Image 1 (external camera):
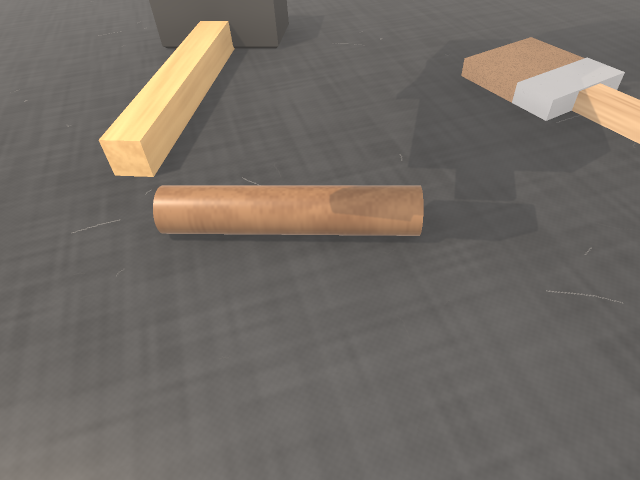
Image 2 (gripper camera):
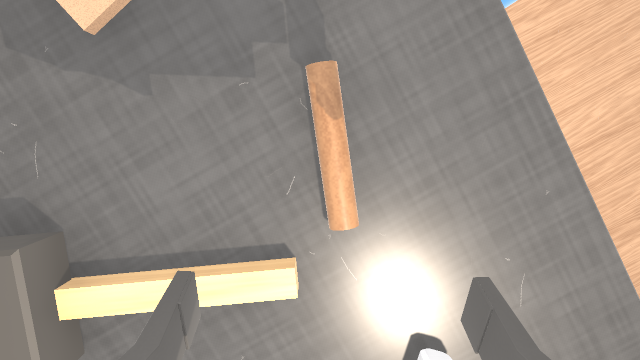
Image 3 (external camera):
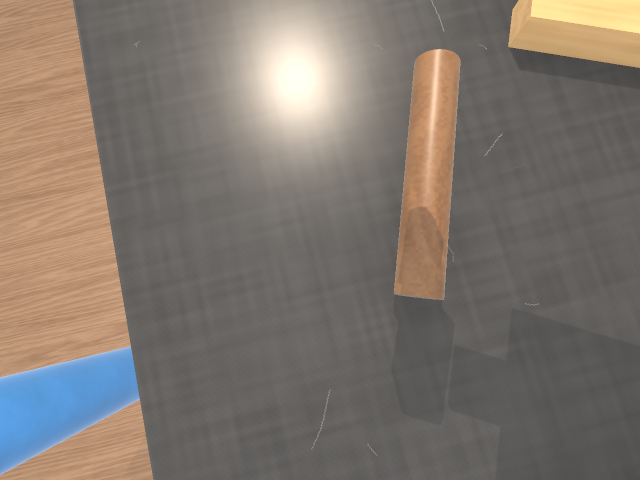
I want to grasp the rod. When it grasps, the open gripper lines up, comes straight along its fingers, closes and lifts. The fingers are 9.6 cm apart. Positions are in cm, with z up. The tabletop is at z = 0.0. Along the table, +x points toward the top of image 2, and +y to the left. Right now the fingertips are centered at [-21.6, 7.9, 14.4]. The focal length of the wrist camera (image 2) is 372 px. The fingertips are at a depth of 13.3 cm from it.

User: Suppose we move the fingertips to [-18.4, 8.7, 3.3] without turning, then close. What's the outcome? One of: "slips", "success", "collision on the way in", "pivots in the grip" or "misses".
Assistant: misses

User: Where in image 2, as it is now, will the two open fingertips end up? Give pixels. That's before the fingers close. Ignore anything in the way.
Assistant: [234, 172] and [384, 177]

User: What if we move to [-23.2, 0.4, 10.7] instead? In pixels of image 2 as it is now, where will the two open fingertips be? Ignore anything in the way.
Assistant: [384, 292] and [587, 296]

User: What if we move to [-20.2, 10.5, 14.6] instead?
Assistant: [117, 260] and [395, 266]

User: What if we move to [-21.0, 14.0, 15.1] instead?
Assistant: [2, 289] and [295, 295]

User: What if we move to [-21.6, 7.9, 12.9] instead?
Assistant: [209, 278] and [451, 283]

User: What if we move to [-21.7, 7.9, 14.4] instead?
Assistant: [198, 297] and [466, 302]

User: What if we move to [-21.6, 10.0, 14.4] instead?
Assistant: [135, 294] and [406, 299]

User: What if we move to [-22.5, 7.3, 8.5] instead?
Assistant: [244, 262] and [429, 266]

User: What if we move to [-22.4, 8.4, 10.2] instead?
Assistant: [213, 272] and [417, 277]
